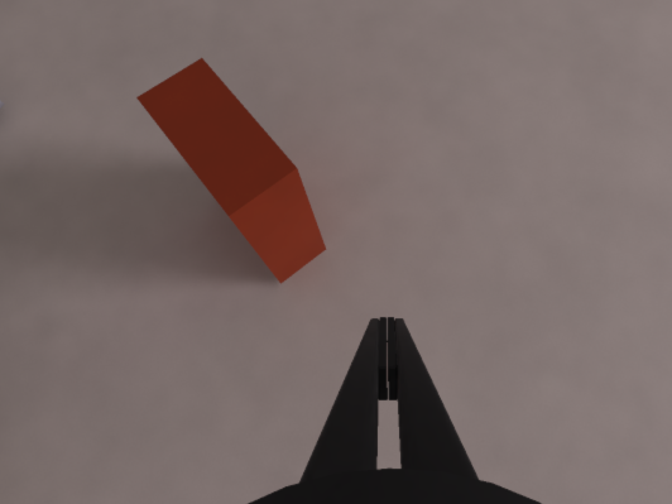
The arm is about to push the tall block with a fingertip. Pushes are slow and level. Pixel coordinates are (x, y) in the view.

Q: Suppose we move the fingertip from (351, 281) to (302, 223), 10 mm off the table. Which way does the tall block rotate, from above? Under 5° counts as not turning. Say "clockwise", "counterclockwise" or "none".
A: counterclockwise
